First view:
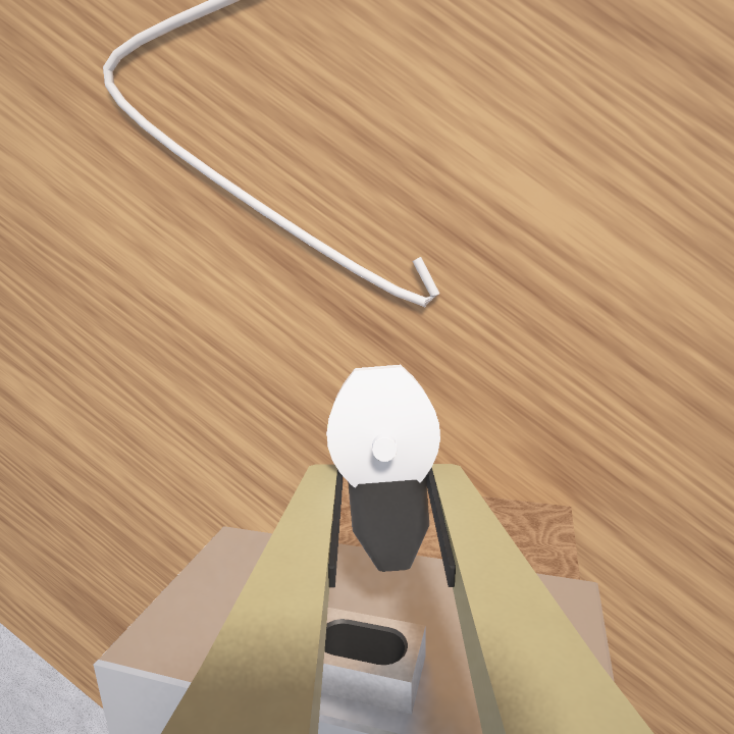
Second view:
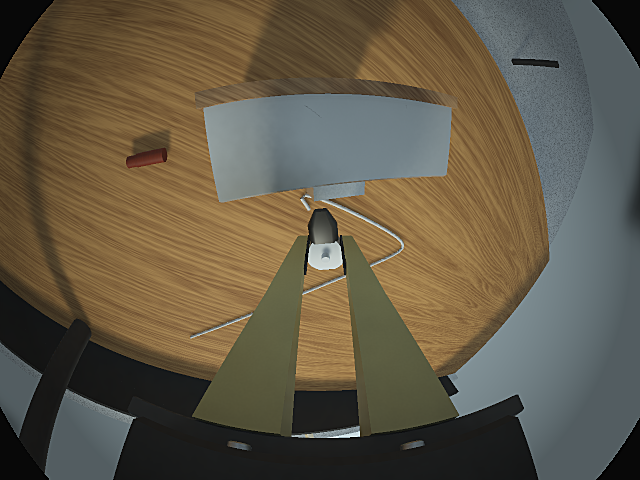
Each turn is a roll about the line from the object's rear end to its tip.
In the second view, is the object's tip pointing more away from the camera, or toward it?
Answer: Toward
